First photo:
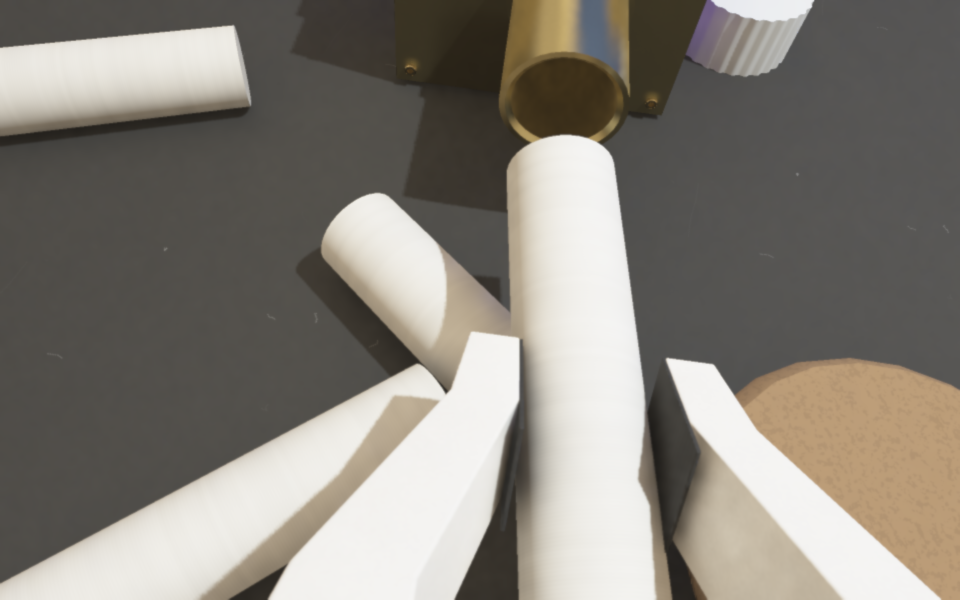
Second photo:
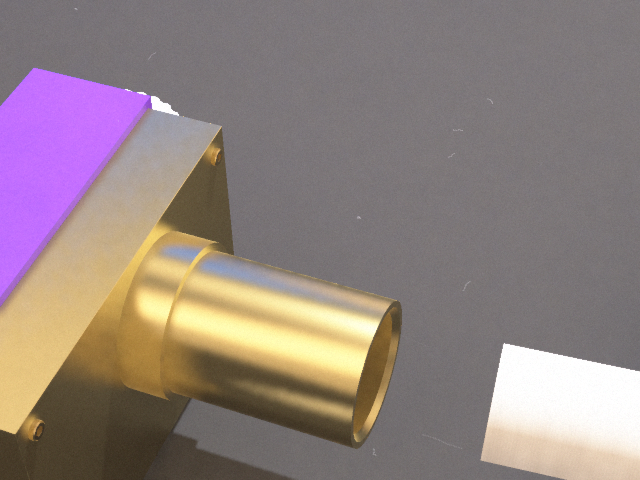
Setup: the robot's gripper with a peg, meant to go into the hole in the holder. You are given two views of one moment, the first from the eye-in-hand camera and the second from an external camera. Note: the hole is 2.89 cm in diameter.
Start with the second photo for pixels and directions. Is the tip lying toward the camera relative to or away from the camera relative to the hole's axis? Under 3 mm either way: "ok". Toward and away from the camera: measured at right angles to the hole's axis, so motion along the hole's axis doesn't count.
ok
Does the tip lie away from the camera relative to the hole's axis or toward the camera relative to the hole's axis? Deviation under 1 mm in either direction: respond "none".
Toward
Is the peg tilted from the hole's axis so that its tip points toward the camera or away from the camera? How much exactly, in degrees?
Toward, 6 degrees
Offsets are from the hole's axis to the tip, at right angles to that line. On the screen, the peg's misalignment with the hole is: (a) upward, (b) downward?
(a) upward
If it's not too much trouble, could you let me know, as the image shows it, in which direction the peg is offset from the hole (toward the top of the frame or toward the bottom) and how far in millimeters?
Toward the top of the frame, 1.3 mm
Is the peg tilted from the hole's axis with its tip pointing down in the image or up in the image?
Down
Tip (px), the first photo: (560, 173)
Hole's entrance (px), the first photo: (563, 106)
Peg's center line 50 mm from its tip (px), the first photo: (574, 355)
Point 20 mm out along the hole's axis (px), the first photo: (559, 159)
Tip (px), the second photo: (492, 401)
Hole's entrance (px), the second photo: (377, 374)
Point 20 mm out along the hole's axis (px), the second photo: (461, 399)
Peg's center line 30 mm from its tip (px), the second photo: (628, 431)
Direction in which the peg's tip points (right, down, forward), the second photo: [-0.97, -0.19, 0.16]
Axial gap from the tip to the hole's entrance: 27.0 mm
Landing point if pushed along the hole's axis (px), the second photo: (377, 368)
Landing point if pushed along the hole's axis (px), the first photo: (564, 100)
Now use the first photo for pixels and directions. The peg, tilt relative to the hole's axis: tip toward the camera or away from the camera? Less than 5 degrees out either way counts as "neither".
neither
